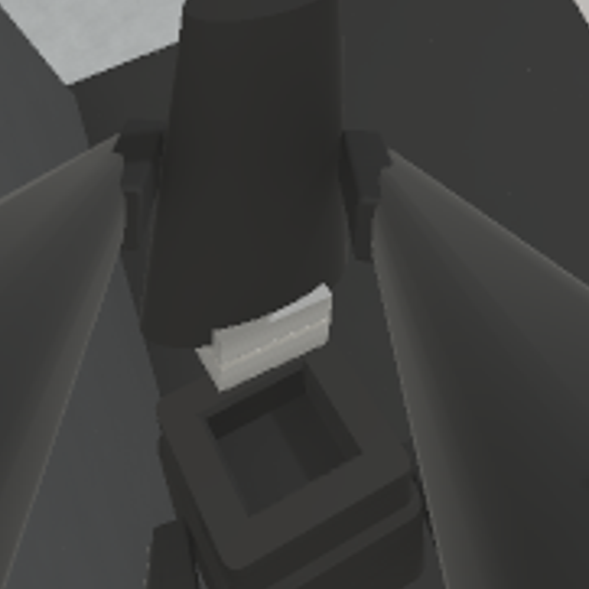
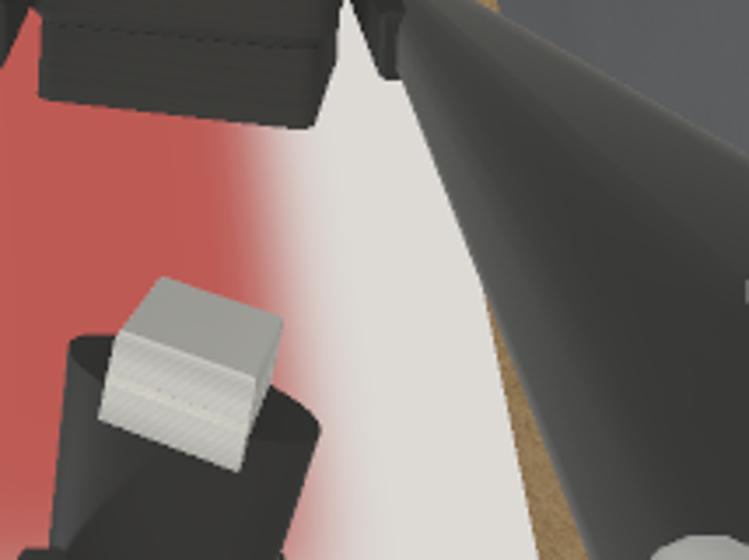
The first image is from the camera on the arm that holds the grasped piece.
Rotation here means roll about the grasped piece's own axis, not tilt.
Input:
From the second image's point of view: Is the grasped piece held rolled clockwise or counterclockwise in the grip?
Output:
clockwise
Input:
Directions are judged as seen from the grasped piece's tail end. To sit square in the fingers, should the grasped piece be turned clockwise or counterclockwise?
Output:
clockwise
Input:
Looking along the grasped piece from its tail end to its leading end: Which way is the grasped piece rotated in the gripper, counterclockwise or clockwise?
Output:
counterclockwise
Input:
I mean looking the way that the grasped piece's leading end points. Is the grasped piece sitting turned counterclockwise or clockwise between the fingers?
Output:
counterclockwise
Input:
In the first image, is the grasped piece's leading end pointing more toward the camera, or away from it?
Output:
away
